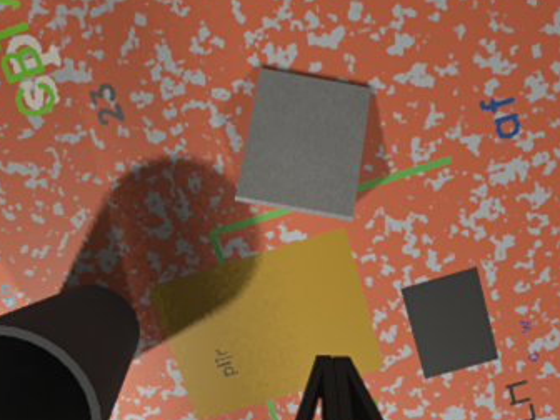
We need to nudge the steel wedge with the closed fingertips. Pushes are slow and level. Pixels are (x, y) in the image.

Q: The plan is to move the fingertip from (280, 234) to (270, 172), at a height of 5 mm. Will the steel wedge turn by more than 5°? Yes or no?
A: Yes

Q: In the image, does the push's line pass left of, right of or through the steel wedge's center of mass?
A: Left of it

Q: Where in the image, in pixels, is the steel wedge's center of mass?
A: (301, 160)

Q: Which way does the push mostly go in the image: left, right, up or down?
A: up
